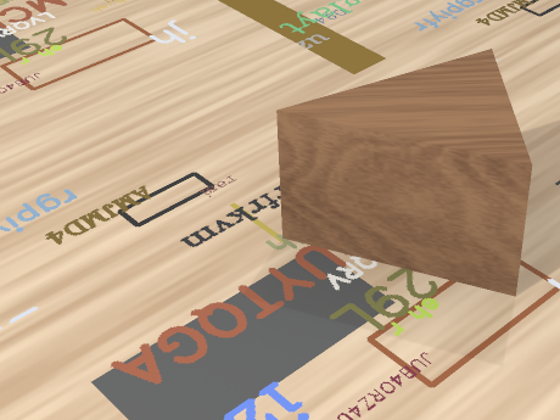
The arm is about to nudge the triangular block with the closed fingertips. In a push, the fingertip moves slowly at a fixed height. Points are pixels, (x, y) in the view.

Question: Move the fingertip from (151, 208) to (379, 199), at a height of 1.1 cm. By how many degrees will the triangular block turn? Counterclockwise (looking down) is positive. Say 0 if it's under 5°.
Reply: 0
